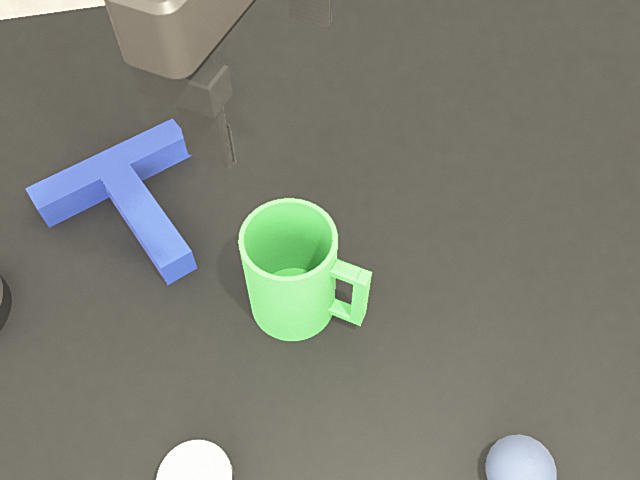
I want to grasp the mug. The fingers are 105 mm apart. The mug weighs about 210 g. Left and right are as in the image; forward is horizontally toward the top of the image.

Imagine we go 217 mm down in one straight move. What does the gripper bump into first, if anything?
The mug
